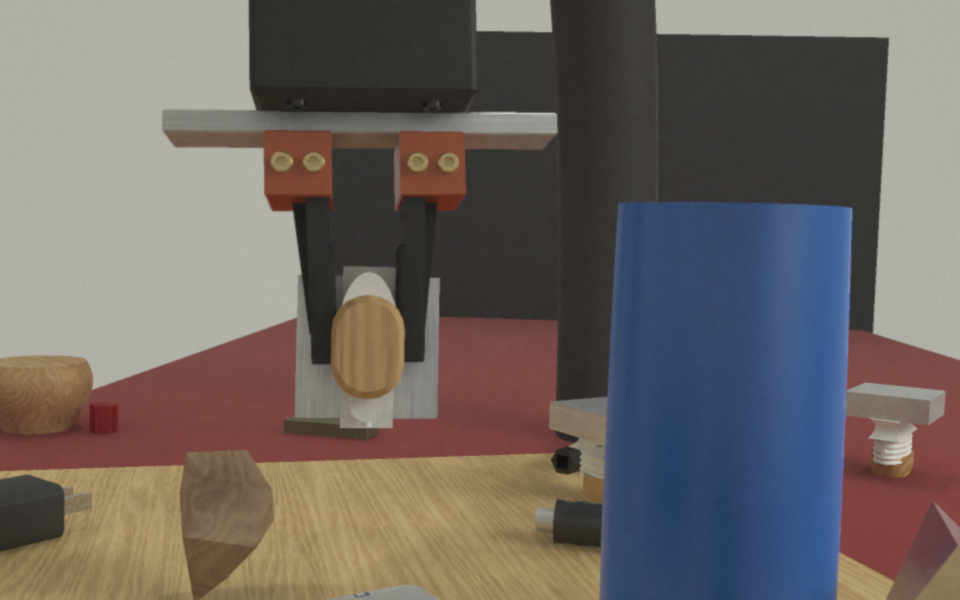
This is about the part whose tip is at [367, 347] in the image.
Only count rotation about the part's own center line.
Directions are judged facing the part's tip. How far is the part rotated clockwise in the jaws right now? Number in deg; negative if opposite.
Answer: 2
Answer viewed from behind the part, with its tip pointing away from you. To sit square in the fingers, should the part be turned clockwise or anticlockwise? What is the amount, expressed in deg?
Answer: clockwise, 2 degrees
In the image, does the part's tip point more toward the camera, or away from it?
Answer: toward
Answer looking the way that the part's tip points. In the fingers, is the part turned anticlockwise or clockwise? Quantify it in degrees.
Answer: anticlockwise, 2 degrees
